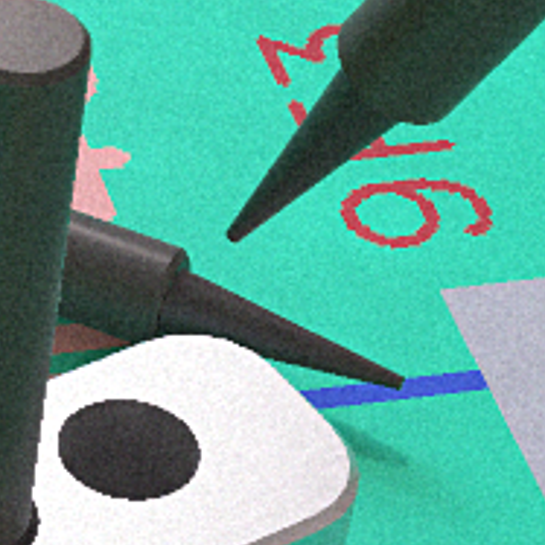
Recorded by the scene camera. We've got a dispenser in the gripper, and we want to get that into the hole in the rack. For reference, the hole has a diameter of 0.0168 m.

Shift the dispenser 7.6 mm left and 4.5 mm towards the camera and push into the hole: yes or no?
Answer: No. Swing the dispenser's top 24° left and 9° away from the camera, pivoting on its lower end. Then make that move, and push it straight in.
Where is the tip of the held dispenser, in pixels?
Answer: [233, 235]
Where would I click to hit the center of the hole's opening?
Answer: [128, 448]
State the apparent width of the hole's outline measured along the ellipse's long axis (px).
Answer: 146 px
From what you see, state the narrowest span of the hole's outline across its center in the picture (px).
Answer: 101 px
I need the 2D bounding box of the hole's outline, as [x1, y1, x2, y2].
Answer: [56, 398, 201, 500]
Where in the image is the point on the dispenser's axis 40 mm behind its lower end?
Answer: [432, 30]
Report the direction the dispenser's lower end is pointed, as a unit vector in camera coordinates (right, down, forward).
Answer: [-0.38, 0.49, 0.79]
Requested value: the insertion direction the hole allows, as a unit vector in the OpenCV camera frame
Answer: [-0.02, 0.72, 0.69]
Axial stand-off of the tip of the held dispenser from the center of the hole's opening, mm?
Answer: 30.8 mm
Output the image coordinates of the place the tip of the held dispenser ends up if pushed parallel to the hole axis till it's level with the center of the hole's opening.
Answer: [197, 433]
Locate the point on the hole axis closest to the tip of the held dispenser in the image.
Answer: [159, 251]
